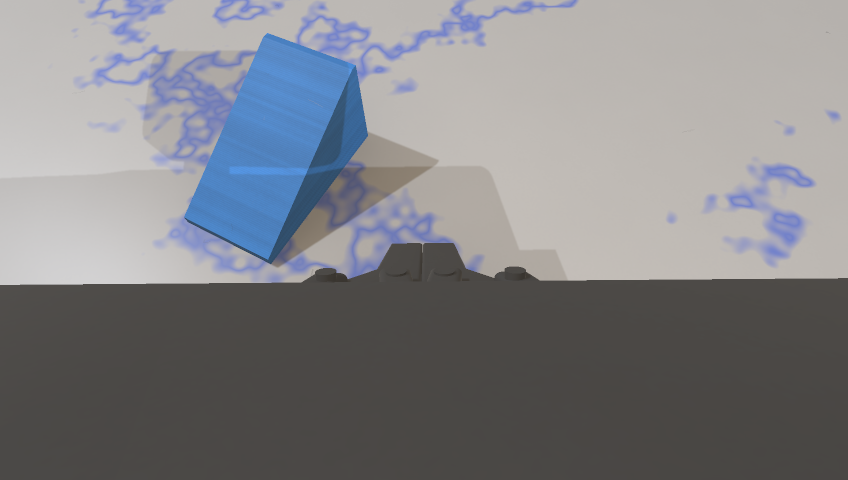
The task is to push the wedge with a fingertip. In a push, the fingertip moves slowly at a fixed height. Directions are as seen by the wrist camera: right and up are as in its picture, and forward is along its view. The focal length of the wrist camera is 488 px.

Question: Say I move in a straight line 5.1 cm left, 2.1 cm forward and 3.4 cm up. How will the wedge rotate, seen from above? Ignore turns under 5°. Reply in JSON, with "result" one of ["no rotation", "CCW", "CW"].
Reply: {"result": "CW"}
